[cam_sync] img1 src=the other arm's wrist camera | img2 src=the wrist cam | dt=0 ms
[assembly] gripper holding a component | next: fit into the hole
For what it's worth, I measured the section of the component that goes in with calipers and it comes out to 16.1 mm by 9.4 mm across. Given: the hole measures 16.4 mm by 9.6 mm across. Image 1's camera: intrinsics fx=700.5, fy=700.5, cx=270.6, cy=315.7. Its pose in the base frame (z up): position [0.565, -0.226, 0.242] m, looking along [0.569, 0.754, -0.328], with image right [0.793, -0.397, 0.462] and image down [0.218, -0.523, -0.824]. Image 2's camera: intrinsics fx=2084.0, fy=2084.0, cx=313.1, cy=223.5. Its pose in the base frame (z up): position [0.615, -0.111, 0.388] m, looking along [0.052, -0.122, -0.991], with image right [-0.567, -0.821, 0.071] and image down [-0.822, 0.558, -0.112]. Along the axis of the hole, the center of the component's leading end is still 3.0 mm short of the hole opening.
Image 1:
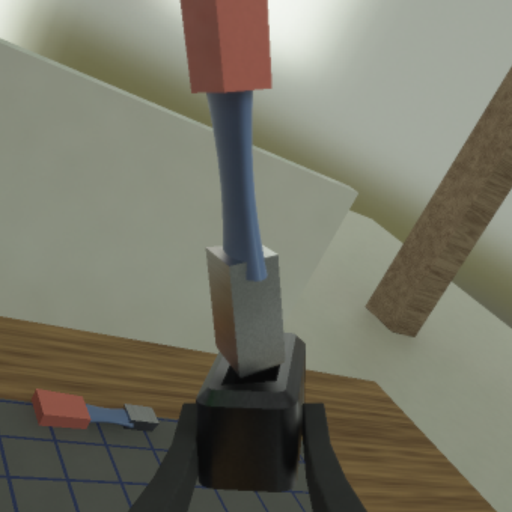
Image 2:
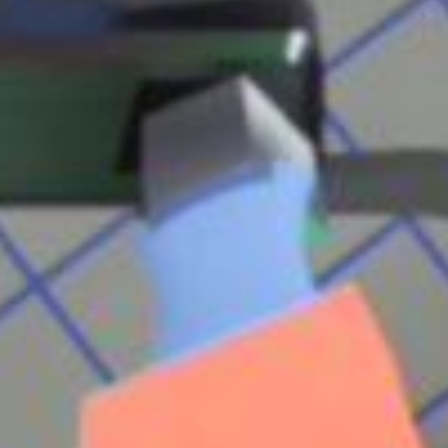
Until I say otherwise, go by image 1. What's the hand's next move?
Tilt the component's back end 4° right and 2° away from the camera, pivoting on its tip. Twist it 24° clockwise, as seen from its back end. Move the component 1.7 mm away from the camera. Then slide it straight in.
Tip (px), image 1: (252, 358)
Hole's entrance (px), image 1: (253, 370)
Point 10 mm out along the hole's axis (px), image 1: (253, 318)
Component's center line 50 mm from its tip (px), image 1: (226, 69)
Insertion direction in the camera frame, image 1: [0.00, 0.96, 0.28]
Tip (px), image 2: (213, 136)
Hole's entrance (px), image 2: (195, 125)
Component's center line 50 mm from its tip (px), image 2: (240, 401)
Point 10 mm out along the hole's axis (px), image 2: (193, 160)
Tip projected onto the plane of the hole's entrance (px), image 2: (213, 126)
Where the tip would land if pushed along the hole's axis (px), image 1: (252, 373)
